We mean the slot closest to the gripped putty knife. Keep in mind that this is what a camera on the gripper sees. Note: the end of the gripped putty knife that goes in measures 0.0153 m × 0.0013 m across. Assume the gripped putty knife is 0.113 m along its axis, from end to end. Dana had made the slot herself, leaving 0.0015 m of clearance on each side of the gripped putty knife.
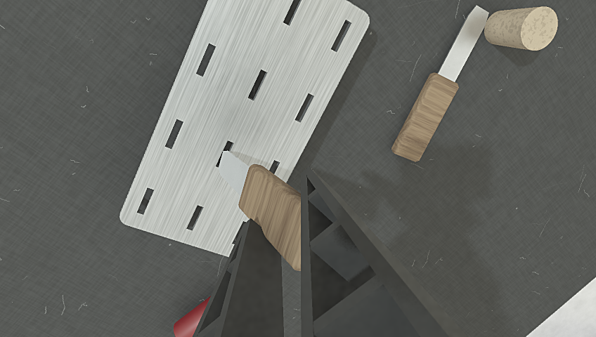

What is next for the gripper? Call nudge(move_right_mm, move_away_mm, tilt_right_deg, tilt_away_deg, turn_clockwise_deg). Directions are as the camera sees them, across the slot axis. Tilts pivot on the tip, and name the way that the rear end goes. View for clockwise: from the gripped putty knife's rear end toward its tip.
nudge(2.3, -1.7, -16, 3, 7)
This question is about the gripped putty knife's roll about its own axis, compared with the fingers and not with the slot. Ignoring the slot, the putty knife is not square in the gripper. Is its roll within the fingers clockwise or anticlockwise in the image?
Anticlockwise
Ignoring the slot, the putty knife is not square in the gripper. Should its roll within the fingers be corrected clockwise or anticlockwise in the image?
Clockwise
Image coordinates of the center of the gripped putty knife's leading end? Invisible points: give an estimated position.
(221, 159)
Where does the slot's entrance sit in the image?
(224, 154)
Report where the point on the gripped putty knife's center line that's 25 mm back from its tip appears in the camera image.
(234, 171)
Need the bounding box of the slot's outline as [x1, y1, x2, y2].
[215, 140, 234, 168]
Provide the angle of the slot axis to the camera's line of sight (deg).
18.9
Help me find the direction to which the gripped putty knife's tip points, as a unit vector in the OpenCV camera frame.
[-0.45, -0.28, 0.85]
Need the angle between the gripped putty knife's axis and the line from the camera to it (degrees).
22.4
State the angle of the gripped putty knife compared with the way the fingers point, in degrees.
25.9
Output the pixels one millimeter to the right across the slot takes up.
1.7
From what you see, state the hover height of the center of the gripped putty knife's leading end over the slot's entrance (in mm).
3.9
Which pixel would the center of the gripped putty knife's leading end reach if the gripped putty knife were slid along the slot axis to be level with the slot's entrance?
(221, 157)
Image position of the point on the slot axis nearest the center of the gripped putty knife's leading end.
(224, 156)
